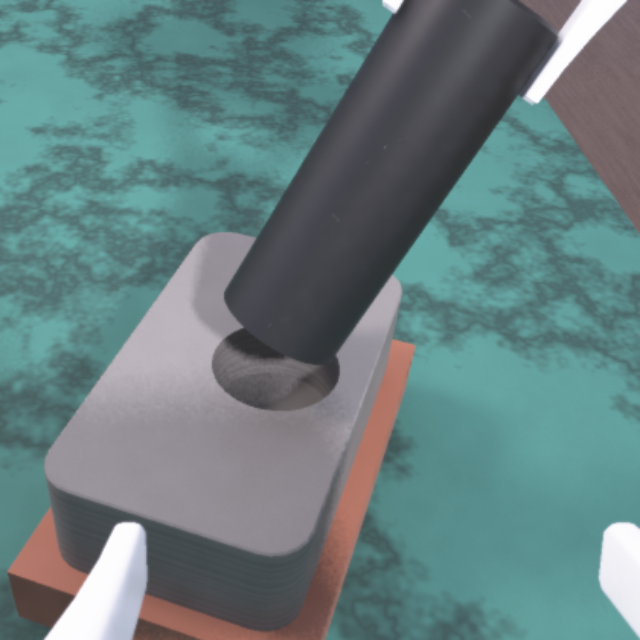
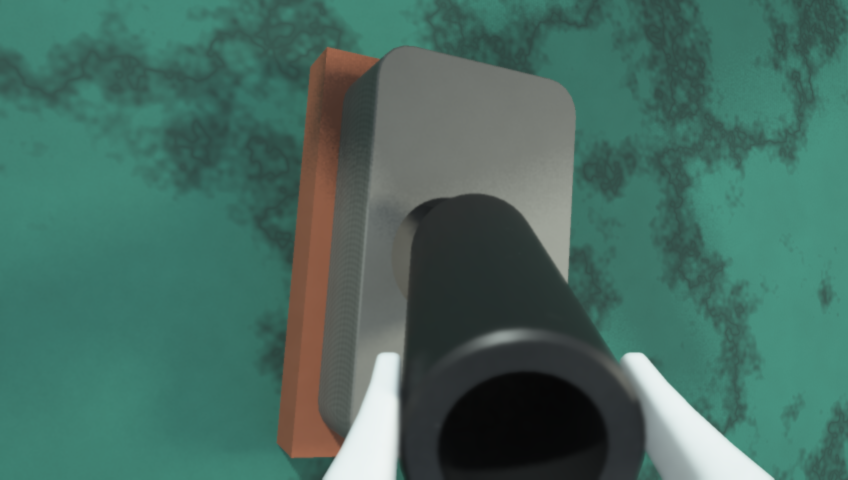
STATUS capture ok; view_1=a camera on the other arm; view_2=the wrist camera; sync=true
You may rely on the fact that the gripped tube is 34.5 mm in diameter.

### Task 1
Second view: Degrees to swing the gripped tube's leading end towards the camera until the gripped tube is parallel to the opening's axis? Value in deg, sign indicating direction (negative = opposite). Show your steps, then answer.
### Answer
Leading end at (473, 255)
50 mm back along its center line: (491, 324)
If it were straight, that would be at (588, 244)
The difference has a component of 85.9 px closer to the camera
At about 4.14 px/mm, that's 85.9 / 4.14 = 20.7 mm
Its back end leans asin(20.7 / 50) = 24° that way, so its leading end points farther from the camera
So: +24
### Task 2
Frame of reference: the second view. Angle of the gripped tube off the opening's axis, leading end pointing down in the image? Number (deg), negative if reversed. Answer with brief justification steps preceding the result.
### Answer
Leading end at (473, 255)
50 mm back along its center line: (491, 324)
If it were straight, that would be at (588, 244)
The difference has a component of 70.5 px down in the image
At about 4.92 px/mm, that's 70.5 / 4.92 = 14.3 mm
Its back end leans asin(14.3 / 50) = 17° that way, so its leading end points up in the image
So: -17
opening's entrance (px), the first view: (276, 364)
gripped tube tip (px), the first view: (279, 323)
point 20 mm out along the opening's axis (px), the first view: (281, 309)
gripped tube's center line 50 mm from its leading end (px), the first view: (384, 163)
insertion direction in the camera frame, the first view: [-0.06, 0.72, 0.69]
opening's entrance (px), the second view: (448, 258)
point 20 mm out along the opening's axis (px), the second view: (481, 255)
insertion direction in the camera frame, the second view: [-0.41, 0.06, 0.91]
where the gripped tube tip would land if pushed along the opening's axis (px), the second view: (448, 257)
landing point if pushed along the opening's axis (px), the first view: (275, 365)
